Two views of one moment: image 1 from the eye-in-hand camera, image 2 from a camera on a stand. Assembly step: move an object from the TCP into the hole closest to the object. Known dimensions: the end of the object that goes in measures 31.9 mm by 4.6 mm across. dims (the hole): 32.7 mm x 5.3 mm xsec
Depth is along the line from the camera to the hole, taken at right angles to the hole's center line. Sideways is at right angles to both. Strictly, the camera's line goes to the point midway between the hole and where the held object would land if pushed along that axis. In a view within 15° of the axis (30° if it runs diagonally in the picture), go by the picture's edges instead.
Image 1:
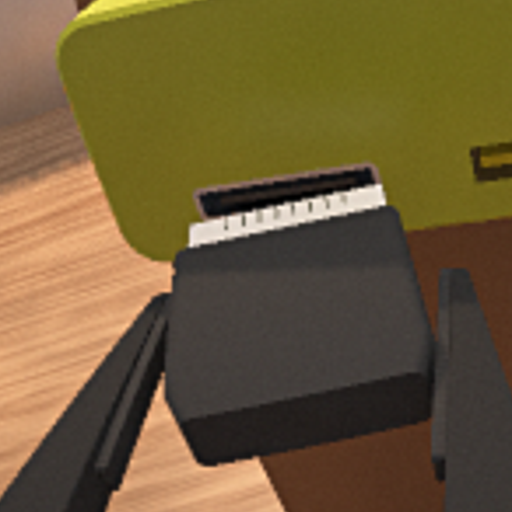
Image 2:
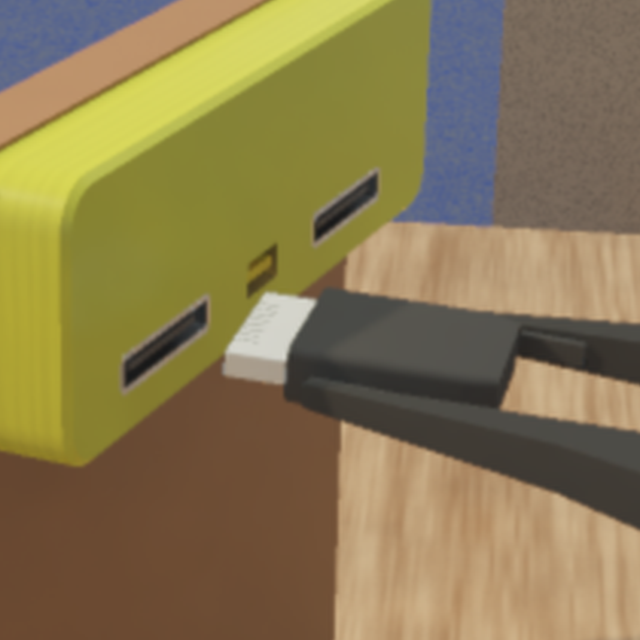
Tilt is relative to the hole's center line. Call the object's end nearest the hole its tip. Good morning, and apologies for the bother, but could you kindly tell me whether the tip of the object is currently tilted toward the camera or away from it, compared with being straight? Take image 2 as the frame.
Toward
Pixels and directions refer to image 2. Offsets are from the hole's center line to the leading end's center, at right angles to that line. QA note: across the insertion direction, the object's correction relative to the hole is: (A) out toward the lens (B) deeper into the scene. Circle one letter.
A
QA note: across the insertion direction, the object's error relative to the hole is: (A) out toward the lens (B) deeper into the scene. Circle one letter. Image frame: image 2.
B
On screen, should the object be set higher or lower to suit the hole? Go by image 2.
lower
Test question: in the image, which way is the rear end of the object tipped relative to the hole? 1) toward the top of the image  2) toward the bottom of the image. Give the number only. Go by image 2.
1
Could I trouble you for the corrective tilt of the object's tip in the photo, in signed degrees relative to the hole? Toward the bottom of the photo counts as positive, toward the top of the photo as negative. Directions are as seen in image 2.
-2°
